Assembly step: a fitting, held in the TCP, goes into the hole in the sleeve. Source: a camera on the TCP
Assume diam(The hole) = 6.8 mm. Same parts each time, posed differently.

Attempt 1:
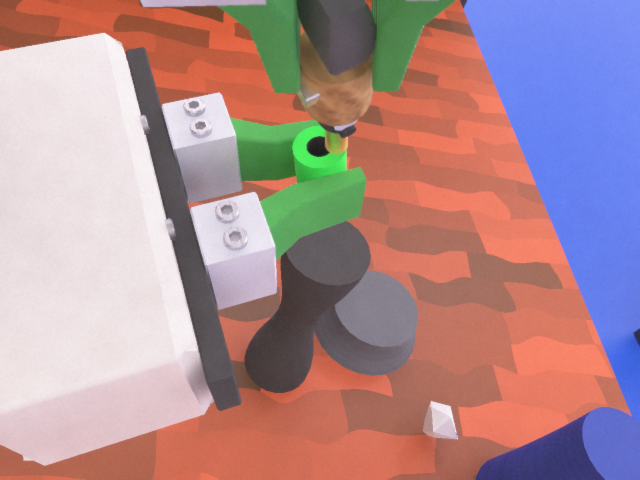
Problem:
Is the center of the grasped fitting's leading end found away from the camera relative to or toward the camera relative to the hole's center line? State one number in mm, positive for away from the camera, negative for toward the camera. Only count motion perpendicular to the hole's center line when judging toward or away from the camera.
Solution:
-0.9
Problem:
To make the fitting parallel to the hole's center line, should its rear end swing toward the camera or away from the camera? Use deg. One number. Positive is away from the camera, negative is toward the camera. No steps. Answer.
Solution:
15
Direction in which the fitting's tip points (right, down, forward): [0.04, 0.25, 0.97]

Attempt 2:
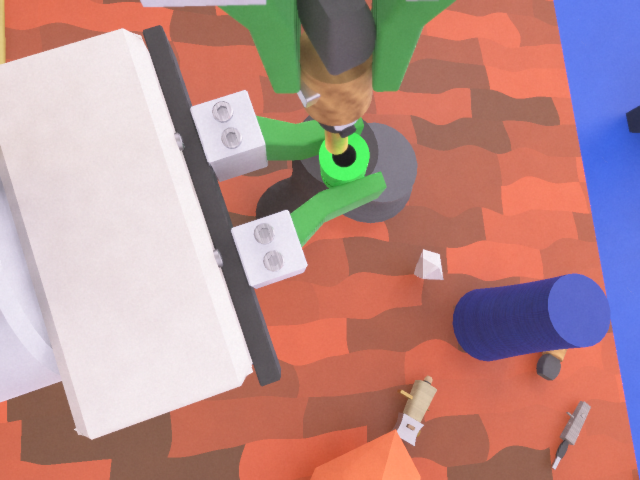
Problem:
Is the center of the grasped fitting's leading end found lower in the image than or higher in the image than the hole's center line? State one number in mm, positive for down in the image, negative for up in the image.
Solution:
-0.1
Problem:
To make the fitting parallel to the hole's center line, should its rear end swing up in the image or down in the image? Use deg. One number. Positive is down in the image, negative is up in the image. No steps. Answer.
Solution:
10
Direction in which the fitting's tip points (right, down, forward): [0.04, 0.25, 0.97]
